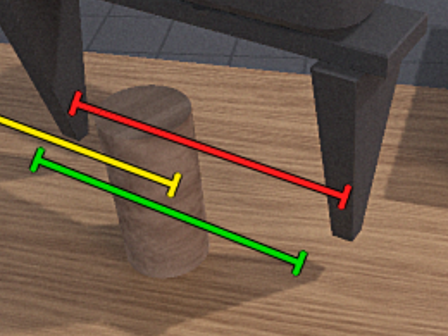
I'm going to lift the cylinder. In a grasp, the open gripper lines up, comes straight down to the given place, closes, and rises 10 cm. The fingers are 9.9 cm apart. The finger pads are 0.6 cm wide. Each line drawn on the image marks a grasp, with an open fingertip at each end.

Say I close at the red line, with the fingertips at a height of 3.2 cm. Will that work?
No
